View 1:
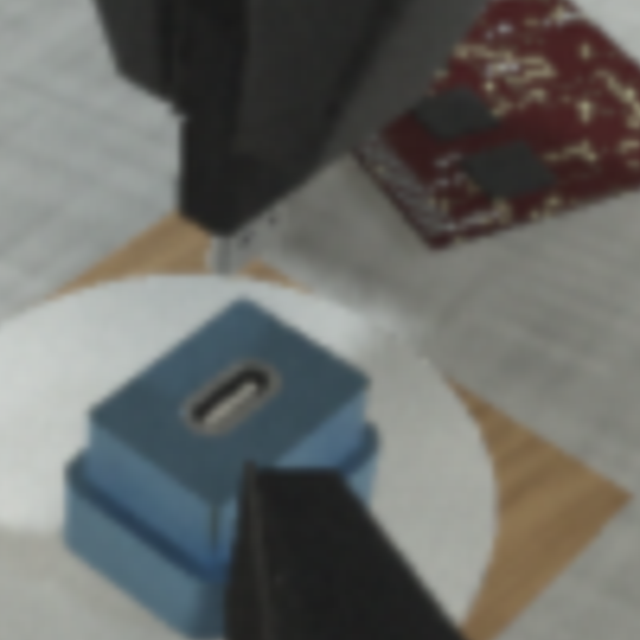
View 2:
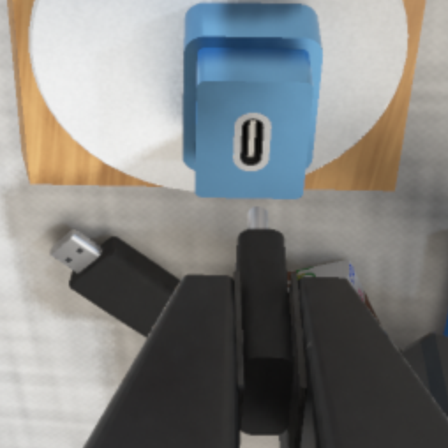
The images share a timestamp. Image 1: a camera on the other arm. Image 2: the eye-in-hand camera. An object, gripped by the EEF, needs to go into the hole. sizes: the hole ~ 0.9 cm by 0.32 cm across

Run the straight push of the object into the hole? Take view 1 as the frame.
Yes. It's lined up and straight, so push it straight in.
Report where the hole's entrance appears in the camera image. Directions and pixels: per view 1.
[231, 397]
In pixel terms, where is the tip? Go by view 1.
[245, 252]
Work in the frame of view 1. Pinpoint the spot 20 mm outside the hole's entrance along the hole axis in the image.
[247, 231]
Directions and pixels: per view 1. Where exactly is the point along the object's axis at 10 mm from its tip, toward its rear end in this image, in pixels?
[254, 161]
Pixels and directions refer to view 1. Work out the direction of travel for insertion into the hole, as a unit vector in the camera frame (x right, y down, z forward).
[0.03, 0.78, 0.62]
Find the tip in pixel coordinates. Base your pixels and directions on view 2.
[256, 228]
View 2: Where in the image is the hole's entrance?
[251, 142]
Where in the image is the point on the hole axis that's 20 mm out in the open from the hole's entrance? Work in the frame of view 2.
[257, 240]
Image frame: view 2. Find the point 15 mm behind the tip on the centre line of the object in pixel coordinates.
[261, 314]
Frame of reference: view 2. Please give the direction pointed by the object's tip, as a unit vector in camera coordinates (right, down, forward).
[0.03, -0.60, 0.80]
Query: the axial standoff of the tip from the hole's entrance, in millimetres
18
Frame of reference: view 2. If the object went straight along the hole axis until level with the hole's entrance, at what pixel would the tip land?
[252, 142]
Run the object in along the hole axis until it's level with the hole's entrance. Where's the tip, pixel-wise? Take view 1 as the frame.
[231, 397]
